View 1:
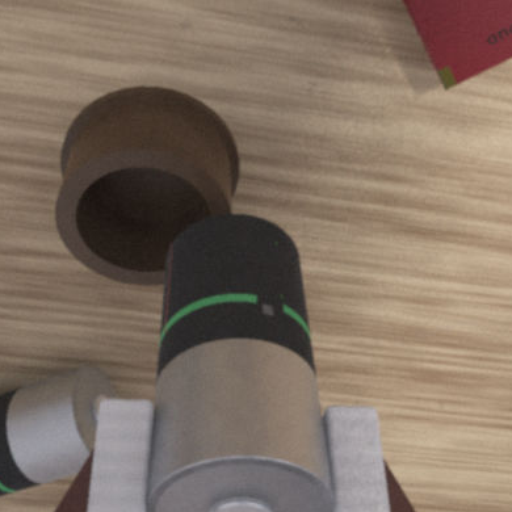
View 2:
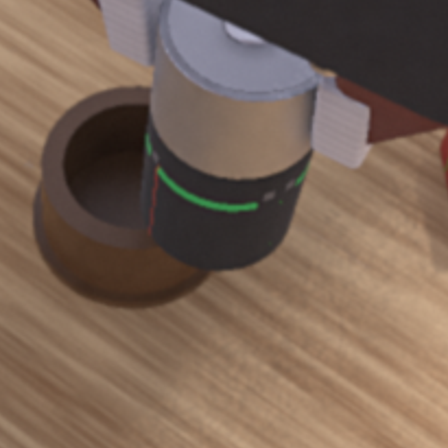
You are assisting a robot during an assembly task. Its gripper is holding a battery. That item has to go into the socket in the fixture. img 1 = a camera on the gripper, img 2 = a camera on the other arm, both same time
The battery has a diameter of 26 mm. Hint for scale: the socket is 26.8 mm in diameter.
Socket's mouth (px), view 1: [144, 222]
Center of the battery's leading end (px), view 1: [233, 264]
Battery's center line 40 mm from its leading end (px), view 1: [238, 448]
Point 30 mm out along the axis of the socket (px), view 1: [129, 339]
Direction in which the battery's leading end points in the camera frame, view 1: [-0.02, -0.60, 0.80]
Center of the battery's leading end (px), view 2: [216, 205]
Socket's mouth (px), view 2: [136, 164]
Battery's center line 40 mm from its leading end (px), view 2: [245, 65]
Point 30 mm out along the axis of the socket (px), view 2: [145, 65]
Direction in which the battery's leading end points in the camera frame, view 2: [0.03, 0.44, 0.90]
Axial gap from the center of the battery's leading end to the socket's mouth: 7 mm
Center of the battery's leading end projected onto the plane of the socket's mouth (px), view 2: [212, 225]
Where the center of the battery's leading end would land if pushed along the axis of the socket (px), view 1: [232, 240]

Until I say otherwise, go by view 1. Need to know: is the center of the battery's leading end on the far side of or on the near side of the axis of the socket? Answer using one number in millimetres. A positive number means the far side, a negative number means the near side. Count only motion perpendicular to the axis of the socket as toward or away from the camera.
4

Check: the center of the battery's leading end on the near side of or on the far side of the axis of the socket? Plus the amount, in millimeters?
Far side, 4 mm

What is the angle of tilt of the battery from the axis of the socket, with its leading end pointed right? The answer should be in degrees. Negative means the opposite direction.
0
